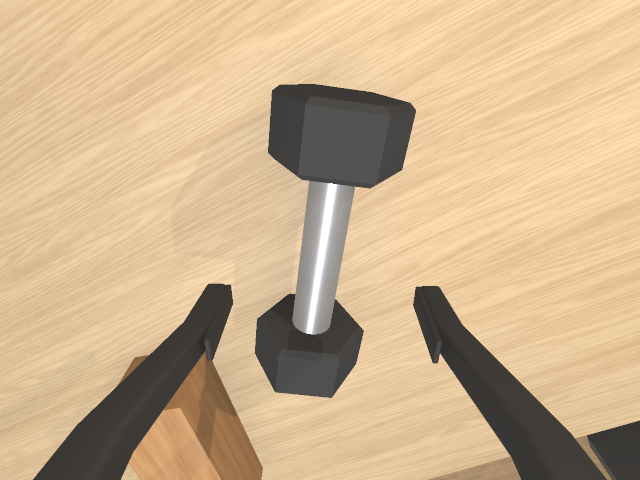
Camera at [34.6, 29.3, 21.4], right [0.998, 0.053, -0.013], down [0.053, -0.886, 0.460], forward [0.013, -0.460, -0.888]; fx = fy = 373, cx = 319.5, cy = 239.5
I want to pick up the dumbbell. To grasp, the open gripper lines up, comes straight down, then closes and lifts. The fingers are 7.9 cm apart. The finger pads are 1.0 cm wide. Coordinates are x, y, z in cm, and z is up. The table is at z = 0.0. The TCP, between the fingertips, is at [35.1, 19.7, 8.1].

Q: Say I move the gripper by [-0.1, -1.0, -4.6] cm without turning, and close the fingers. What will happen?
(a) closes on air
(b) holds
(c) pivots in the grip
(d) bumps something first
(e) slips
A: e

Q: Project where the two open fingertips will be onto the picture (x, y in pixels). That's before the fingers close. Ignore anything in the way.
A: [250, 259] and [392, 261]

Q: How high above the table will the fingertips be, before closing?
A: 3.6 cm
